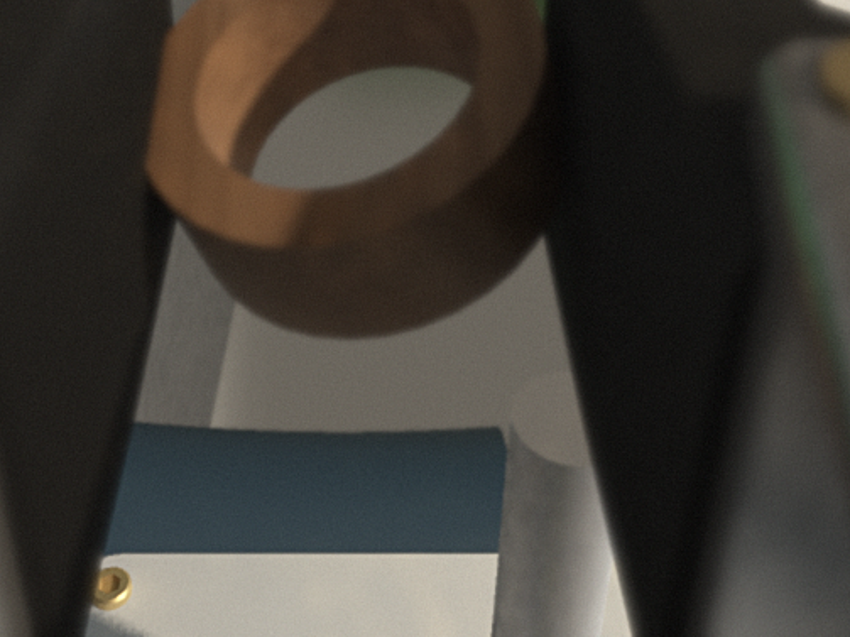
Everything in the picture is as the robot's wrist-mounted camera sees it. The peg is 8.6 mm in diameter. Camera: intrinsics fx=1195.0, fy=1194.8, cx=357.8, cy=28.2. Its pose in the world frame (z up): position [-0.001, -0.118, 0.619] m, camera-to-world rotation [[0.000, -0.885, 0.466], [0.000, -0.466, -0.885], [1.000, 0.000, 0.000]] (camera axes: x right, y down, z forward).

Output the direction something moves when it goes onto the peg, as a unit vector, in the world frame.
[-0.54, -0.84, 0.00]
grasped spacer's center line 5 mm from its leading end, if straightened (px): (377, 93)
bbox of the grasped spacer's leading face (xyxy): [197, 29, 568, 342]
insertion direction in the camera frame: [0.00, 0.87, 0.50]
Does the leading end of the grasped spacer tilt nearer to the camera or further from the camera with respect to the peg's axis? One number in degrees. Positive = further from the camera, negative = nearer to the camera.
+18
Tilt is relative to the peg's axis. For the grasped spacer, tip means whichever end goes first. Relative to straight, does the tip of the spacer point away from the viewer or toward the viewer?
away
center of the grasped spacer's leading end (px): (376, 169)
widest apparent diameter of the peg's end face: 124 px
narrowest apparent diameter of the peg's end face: 91 px
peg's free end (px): (572, 417)
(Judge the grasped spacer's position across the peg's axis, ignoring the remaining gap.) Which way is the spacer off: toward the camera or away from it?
Toward the camera, 8.7 mm.
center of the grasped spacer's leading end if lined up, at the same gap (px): (611, 102)
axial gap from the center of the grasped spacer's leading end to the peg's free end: 26.8 mm
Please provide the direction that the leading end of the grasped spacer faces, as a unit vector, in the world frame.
[-0.27, -0.93, 0.26]
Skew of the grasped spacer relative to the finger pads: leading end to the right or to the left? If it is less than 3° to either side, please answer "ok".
right
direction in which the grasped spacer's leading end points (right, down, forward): [0.26, 0.67, 0.70]
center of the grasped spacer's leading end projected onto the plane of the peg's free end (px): (373, 496)
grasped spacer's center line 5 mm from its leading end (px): (353, 112)
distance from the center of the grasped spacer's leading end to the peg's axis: 15.7 mm
